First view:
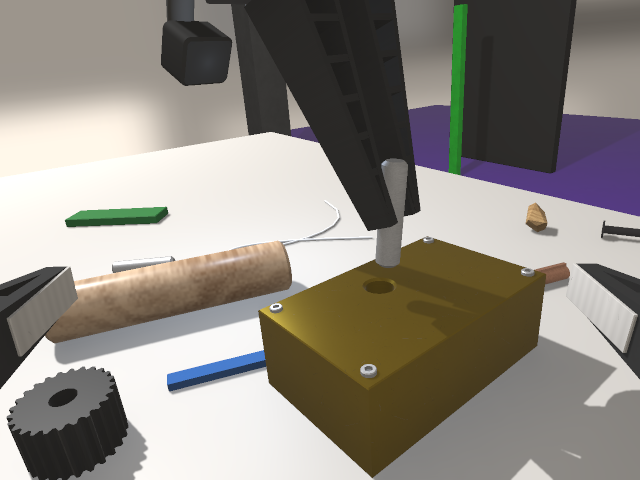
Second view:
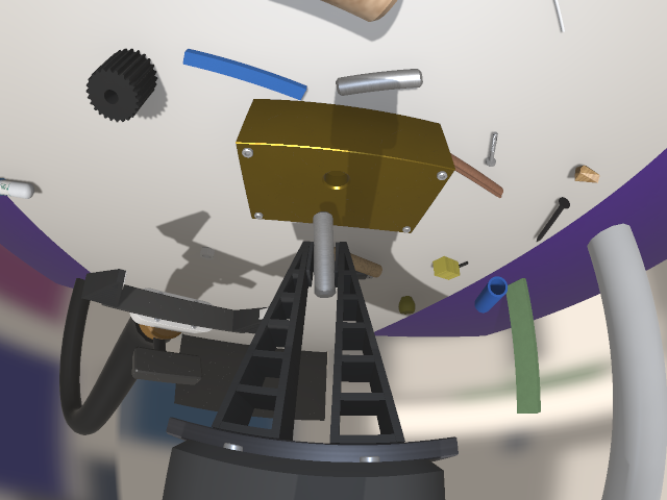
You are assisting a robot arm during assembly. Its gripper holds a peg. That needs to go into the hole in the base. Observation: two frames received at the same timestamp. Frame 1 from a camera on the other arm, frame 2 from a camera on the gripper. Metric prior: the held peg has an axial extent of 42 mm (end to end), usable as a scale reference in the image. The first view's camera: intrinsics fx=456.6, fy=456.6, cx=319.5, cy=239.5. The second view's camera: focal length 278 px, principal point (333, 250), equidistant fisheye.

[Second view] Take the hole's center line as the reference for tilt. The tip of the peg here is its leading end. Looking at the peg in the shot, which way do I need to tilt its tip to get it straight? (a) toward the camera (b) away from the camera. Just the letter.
b
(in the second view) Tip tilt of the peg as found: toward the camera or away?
As found, the tip is tilted 3° toward the camera.
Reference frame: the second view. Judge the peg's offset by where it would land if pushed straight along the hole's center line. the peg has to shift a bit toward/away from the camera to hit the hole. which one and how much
toward, 9.5 mm
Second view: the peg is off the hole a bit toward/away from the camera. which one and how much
away, 9.5 mm
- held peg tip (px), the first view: (387, 264)
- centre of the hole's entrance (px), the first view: (379, 285)
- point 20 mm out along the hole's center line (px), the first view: (378, 243)
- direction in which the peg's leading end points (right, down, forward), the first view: [-0.01, 0.93, 0.37]
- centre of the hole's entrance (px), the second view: (336, 180)
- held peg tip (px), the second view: (322, 214)
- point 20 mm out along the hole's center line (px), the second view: (335, 212)
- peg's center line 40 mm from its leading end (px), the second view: (325, 291)
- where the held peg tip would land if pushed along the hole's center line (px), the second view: (324, 191)
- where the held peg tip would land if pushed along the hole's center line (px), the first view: (388, 297)
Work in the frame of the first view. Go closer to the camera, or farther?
Farther.
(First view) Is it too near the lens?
Yes
